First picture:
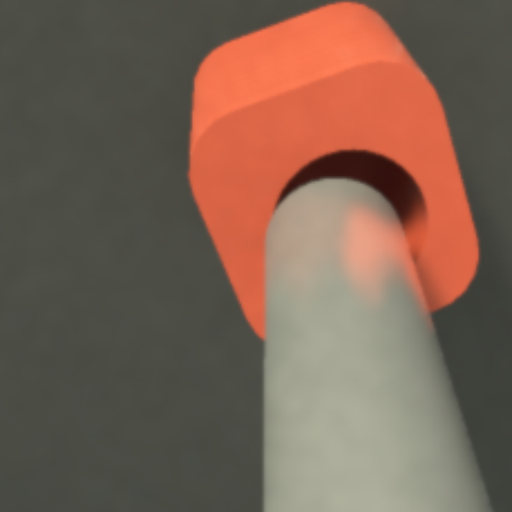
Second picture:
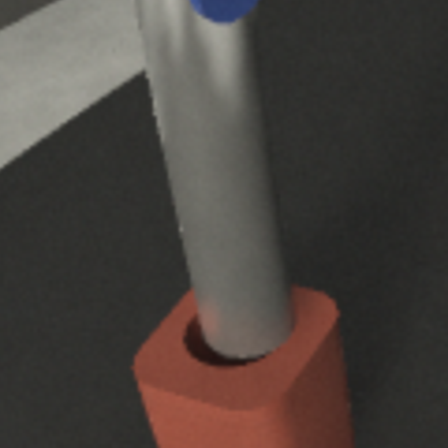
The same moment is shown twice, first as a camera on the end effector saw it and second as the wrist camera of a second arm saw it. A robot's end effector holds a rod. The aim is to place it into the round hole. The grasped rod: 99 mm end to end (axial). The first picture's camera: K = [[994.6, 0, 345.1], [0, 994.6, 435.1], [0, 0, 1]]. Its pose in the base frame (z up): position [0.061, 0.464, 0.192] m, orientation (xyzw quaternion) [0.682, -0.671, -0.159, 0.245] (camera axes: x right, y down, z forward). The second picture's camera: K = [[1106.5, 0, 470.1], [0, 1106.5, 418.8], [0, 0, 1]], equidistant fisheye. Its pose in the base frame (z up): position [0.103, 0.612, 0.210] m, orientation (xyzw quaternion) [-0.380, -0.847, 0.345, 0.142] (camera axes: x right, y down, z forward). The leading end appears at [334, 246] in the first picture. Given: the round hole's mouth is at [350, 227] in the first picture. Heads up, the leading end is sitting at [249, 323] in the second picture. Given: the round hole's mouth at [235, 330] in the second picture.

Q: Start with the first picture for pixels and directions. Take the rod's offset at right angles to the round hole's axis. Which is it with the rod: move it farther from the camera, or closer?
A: Move it closer to the camera, 1.6 mm.
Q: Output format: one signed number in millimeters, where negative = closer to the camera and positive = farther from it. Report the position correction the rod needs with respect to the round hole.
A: -1.6
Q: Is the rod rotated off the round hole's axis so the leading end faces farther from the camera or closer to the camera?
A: Farther
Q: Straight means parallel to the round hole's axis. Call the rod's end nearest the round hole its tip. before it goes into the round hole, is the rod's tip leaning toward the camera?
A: no
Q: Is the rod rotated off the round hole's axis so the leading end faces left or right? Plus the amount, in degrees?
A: 2° right
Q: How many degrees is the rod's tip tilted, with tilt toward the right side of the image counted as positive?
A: 2°
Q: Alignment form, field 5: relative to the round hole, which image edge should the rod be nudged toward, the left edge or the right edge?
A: Right edge
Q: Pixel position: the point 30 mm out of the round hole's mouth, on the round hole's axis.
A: [376, 312]
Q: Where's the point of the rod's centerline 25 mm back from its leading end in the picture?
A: [345, 316]
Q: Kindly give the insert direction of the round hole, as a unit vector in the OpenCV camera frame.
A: [-0.11, -0.55, 0.83]
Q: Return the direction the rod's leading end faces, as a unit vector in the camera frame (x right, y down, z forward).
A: [-0.07, -0.54, 0.84]
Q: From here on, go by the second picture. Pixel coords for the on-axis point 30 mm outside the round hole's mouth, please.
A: [213, 225]
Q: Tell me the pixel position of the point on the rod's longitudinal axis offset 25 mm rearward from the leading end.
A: [234, 239]
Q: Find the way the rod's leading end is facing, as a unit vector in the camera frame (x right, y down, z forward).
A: [0.00, 0.66, 0.75]
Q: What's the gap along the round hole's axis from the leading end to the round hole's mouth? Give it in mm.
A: 1.8 mm
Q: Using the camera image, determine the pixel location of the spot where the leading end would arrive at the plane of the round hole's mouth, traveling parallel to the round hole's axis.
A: [250, 329]
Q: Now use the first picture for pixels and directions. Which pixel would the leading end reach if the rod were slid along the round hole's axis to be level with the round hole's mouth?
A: [333, 242]
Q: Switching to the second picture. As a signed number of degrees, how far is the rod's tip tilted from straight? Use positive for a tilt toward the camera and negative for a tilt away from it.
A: -3°
